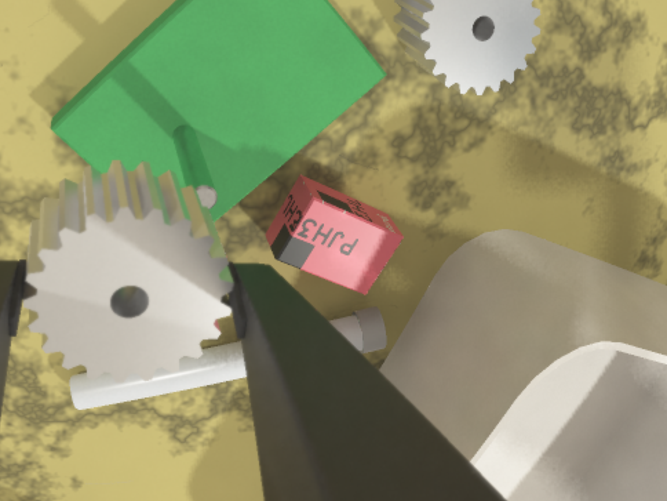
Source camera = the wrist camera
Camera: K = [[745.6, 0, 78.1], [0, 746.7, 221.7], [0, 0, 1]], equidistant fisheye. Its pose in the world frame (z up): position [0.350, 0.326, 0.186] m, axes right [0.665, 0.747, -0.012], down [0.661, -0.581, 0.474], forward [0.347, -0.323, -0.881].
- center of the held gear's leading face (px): (121, 246)
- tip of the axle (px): (203, 199)
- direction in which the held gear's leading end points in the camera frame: [-0.02, -0.47, 0.88]
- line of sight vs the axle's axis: 28°
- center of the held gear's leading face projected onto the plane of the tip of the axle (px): (118, 204)

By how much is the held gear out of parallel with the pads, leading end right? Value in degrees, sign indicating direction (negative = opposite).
-3

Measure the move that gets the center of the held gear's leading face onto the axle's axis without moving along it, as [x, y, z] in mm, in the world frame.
[10.9, 14.3, 0.0]

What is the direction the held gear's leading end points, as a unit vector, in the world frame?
[-0.02, -0.03, -1.00]

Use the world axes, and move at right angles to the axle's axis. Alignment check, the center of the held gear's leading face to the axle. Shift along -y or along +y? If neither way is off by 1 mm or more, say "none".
+y

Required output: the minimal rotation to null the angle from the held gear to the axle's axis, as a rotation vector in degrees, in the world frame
[2, -1, 0]
